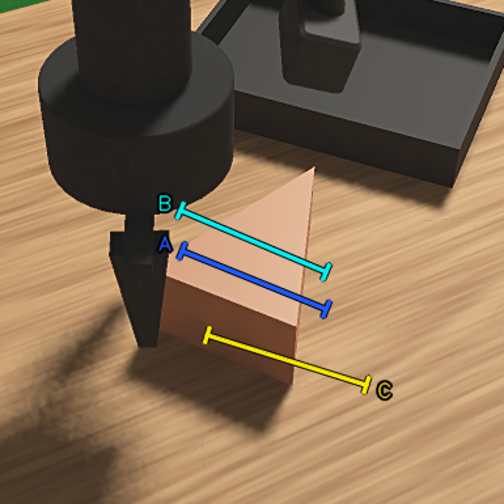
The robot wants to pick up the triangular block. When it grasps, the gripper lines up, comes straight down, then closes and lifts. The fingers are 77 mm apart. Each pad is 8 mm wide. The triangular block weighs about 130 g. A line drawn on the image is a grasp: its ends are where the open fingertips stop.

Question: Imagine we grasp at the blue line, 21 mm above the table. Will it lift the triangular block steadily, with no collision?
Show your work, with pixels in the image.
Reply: Open fingertips: [182, 250] and [326, 309]
Way in: clear.
The fingers overlap it by 20 mm from their tips.
Width at the pads: 52 mm
Once gripped, the pads press on it about 20° from head-on.
Weight: about 130 g
Center of mass: [253, 280], 2 mm horizontally from the middle of where it's gripped
The pads can hold that.
Answer: Yes
